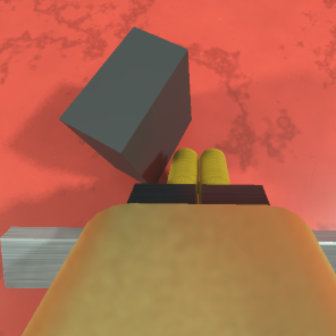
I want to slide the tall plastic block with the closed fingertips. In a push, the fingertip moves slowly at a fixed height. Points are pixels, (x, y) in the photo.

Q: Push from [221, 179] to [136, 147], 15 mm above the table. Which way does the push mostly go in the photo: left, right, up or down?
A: left

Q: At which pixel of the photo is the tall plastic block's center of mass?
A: [145, 119]

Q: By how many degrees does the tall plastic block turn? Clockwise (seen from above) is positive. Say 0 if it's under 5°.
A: 53
